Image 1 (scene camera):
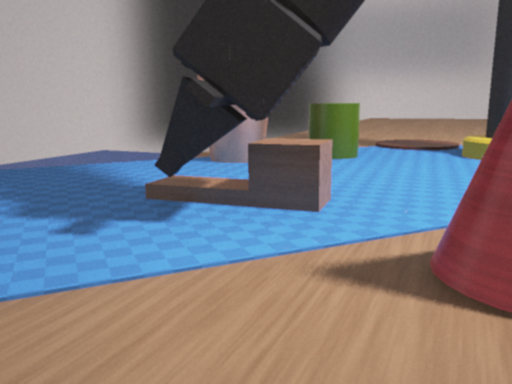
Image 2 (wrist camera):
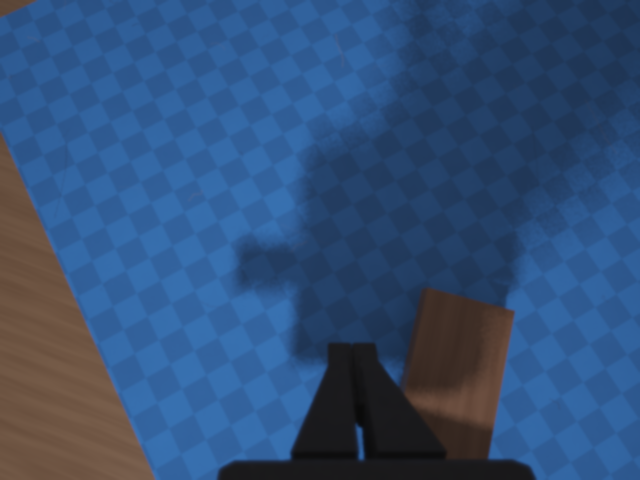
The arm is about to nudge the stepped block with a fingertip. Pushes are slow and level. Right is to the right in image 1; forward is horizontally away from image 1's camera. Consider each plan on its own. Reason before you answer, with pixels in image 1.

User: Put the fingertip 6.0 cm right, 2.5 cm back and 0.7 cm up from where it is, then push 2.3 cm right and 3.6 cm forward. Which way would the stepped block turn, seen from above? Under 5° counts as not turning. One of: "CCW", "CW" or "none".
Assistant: Center of mass: (264, 178)
Path: (276, 162) to (314, 153)
Looking along the push, its line passes 3.1 cm right of the center of mass.
Pushing on the right turns it counterclockwise.
Answer: CCW

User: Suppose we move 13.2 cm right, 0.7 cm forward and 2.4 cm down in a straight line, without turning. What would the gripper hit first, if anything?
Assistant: Path of the gripper's tip: (165, 169) to (399, 205)
Height above the table: 2.4 cm to 0.0 cm
After 1.6 cm, a finger hits the stepped block at (248, 143).
Answer: The stepped block

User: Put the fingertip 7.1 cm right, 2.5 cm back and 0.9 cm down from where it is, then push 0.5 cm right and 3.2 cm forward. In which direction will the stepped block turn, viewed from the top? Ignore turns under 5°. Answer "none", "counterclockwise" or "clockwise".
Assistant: Center of mass: (264, 178)
Path: (299, 193) to (303, 181)
Looking along the push, its line passes 2.4 cm right of the center of mass.
Pushing on the right turns it counterclockwise.
Answer: counterclockwise

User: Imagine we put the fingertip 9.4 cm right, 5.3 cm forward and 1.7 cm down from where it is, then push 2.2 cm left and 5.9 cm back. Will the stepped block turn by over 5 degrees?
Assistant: Center of mass: (264, 178)
Path: (321, 180) to (296, 200)
Looking along the push, its line passes 2.7 cm left of the center of mass.
Pushing on the left turns it clockwise.
Answer: Yes

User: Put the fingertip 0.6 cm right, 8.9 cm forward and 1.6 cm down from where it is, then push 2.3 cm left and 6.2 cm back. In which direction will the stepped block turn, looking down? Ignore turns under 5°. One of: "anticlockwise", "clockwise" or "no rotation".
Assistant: Center of mass: (264, 178)
Path: (198, 172) to (148, 189)
Looking along the push, its line passes 6.8 cm right of the center of mass.
Pushing on the right turns it counterclockwise.
Answer: anticlockwise
